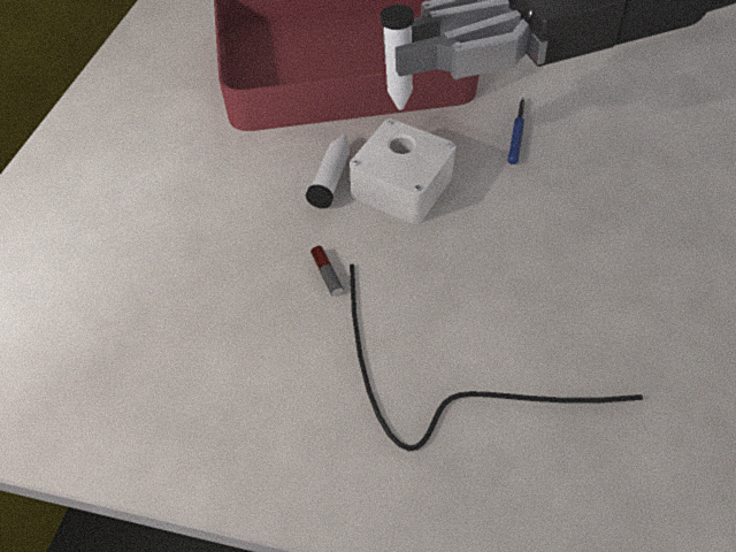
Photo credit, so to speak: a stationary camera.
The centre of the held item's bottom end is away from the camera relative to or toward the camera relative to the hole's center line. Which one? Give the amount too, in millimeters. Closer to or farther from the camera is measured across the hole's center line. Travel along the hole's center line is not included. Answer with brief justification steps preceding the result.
Bottom at (400, 107), hole at (401, 143)
Gap along the axis ≈ 36.7 mm
Pushed straight in, it lands at (399, 143)
Its miss has a component of 0.4 px away from the camera
Scale that way ≈ 0.83 px/mm
Offset = 0.4 / 0.83 = 0.5 mm
Answer: 0.5 mm away
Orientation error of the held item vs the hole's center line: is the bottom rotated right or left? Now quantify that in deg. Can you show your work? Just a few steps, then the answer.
Bottom at (400, 107)
50 mm back along its center line: (398, 50)
If it were straight, that would be at (403, 51)
The difference has a component of 4.6 px left
At about 1.4 px/mm, that's 4.6 / 1.4 = 3.3 mm
Its upper end leans asin(3.3 / 50) = 4° that way, so its bottom points right
Answer: 4° right
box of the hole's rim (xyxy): [389, 135, 413, 152]
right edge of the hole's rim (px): (413, 144)
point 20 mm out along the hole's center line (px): (402, 125)
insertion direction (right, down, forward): [0.01, 0.59, 0.81]
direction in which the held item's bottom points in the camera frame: [0.07, 0.61, 0.79]
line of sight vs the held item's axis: 53°
